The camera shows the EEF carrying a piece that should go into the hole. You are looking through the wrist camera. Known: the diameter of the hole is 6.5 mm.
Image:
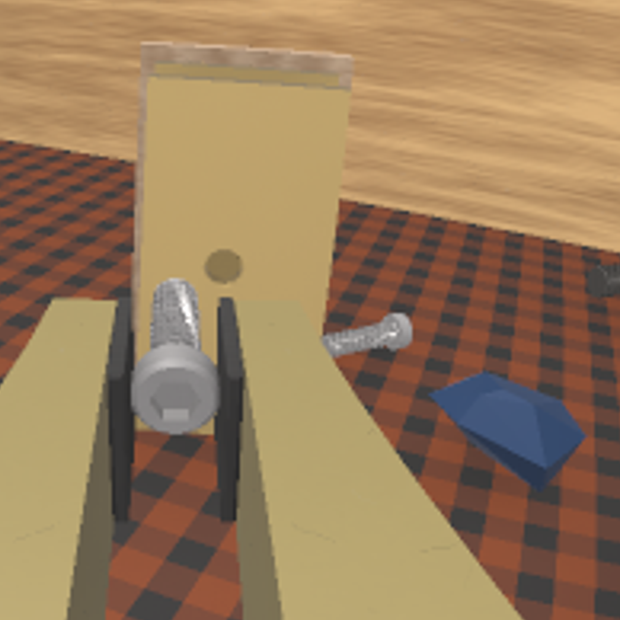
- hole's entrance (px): (223, 268)
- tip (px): (175, 298)
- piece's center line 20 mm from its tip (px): (175, 377)
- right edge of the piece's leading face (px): (197, 299)
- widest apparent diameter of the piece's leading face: 44 px
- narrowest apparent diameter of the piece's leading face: 40 px
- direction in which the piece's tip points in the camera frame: [0.01, -0.35, 0.94]
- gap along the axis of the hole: 39.8 mm
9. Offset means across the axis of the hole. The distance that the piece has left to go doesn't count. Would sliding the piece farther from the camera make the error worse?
No
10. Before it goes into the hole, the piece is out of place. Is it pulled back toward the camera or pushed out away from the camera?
Pulled back
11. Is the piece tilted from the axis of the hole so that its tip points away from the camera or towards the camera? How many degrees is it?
towards, 0.1°
